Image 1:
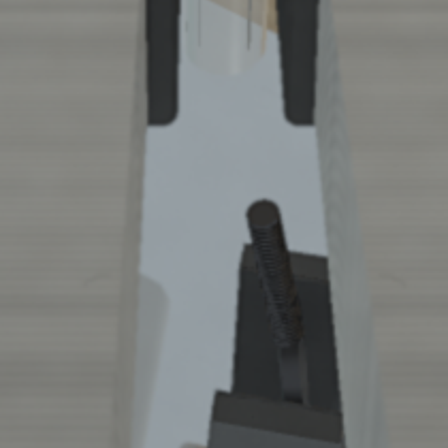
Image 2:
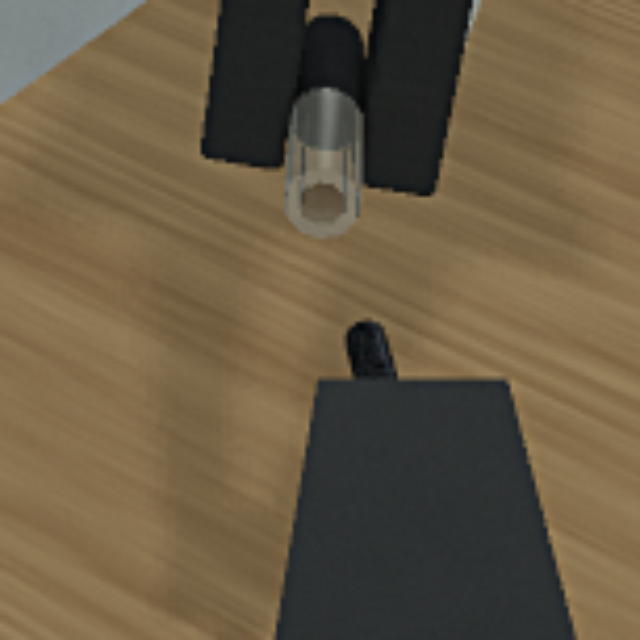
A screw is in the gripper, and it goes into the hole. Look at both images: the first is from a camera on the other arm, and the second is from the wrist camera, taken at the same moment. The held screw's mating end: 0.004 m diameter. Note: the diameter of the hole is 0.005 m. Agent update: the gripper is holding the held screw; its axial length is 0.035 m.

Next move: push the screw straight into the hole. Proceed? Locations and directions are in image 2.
Not yet. Tilt the screw's rear end 9° left, pivoting on its tip. Move the screw 5 mm left and 2 mm away from the camera. Then guide it straight in.
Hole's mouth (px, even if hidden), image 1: (224, 42)
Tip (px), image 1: (262, 212)
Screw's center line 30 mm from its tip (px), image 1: (293, 361)
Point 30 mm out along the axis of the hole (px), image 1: (222, 213)
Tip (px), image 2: (364, 337)
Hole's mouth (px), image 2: (322, 204)
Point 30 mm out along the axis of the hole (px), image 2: (314, 371)
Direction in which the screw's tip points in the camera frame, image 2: [-0.17, -0.65, 0.74]
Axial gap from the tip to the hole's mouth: 26 mm
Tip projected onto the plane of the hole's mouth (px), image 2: (366, 192)
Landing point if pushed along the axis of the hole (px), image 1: (269, 60)
